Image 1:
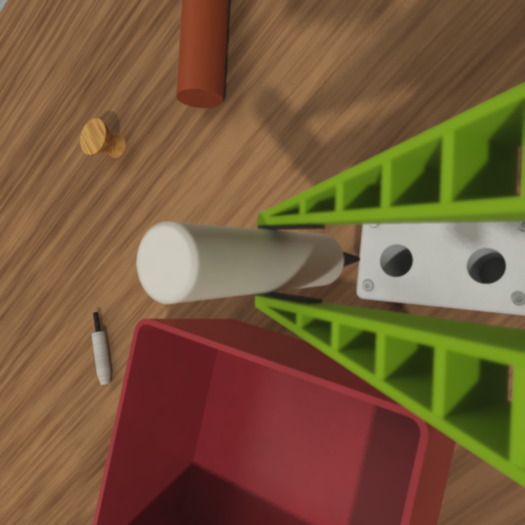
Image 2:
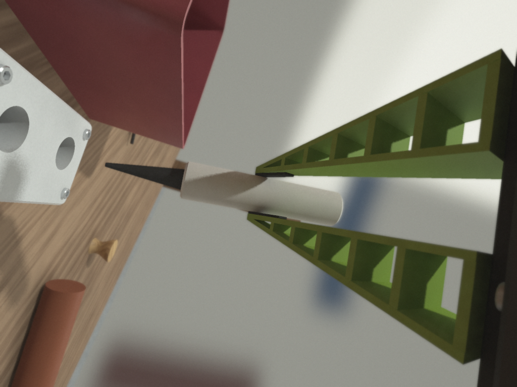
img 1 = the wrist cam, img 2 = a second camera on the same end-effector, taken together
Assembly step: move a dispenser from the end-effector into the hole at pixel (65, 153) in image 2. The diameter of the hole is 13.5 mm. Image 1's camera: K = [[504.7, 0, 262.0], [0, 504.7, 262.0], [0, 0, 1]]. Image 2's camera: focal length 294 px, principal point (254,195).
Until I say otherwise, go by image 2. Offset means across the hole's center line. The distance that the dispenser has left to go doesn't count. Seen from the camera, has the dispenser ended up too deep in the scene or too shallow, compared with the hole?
Too deep
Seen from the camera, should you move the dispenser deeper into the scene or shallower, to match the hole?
Shallower
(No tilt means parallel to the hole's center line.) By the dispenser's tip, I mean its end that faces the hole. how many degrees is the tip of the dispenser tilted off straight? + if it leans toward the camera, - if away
+2°
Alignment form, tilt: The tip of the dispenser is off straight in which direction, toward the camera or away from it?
The tip is off straight by 2° toward the camera.
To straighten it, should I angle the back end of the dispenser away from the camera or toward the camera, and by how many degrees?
Toward the camera, 2 degrees
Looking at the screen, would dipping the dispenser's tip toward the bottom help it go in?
No
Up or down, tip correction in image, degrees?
Up 6°
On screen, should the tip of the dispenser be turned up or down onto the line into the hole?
up
